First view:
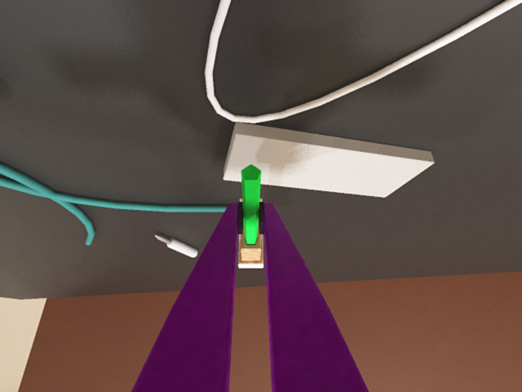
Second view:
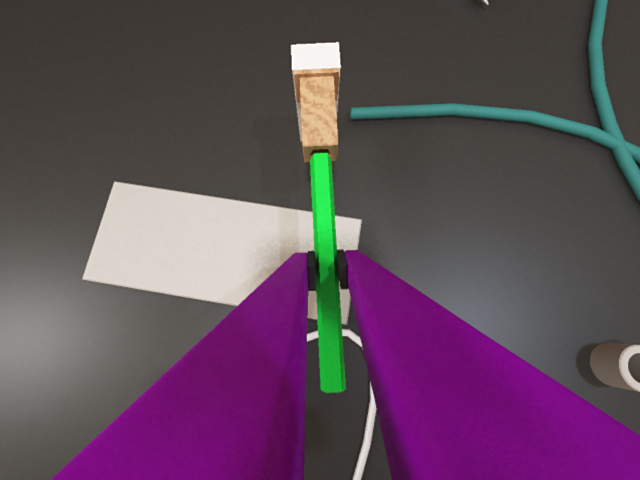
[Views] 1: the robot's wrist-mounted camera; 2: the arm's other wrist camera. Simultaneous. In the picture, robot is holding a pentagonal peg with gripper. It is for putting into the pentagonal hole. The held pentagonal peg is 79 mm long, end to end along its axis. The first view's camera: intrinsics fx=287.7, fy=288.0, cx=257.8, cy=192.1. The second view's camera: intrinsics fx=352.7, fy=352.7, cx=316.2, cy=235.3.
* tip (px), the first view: (251, 238)
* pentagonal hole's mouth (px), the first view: (250, 239)
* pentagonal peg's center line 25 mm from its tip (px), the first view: (251, 224)
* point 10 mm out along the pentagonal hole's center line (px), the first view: (251, 233)
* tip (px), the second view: (320, 157)
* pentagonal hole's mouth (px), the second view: (320, 154)
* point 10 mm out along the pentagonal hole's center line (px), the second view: (321, 179)
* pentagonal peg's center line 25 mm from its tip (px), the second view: (324, 222)
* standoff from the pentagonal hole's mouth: 1 mm
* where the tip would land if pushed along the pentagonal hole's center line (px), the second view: (320, 154)
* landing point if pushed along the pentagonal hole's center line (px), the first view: (251, 239)

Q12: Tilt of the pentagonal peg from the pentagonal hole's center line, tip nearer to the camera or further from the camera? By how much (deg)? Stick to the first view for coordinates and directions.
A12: 0°

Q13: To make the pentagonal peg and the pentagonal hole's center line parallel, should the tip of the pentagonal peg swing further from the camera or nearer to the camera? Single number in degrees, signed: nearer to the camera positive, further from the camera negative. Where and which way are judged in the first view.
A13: 0
